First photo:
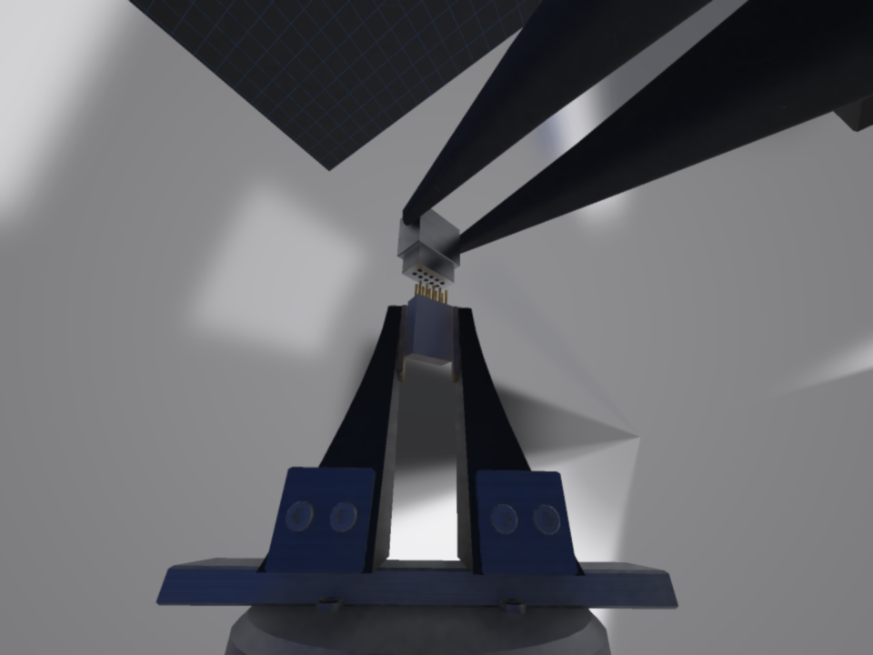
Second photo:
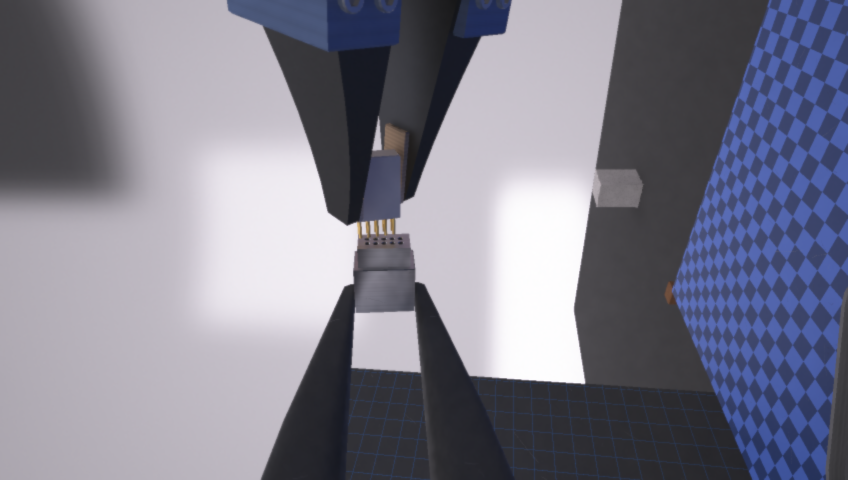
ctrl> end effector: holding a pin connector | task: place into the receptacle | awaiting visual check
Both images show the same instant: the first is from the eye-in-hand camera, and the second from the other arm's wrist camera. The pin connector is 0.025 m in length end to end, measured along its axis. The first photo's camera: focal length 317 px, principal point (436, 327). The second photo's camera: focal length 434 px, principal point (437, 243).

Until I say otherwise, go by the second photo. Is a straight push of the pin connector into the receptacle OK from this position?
No. Swing the pin connector's rear end 3 degrees towards the camera, pivoting on its tip. Twist it 11 degrees clockwise, as seen from its rear end. Shift the pin connector 2.2 mm right and 0.9 mm towards the camera. Then slide it straight in.
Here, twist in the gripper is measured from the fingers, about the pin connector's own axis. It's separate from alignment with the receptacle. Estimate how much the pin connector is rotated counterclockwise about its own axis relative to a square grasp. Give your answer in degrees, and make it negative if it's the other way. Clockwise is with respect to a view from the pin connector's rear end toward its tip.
-31
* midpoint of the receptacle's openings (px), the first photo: (428, 278)
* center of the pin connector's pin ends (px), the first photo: (431, 287)
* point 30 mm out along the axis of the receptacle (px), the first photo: (426, 364)
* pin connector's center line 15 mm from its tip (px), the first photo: (429, 328)
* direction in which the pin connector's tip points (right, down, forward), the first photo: [0.04, -0.91, 0.40]
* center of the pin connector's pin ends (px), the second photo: (376, 233)
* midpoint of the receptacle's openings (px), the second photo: (383, 241)
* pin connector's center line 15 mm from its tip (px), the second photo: (374, 188)
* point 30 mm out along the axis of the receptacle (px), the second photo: (382, 147)
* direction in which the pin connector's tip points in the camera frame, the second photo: [-0.04, 0.87, 0.49]
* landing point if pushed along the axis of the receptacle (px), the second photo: (376, 239)
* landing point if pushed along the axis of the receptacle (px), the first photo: (431, 282)
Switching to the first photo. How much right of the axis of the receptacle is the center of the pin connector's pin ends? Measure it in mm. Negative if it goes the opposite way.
1.1
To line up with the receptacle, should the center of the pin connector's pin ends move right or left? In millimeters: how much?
1.1 mm left
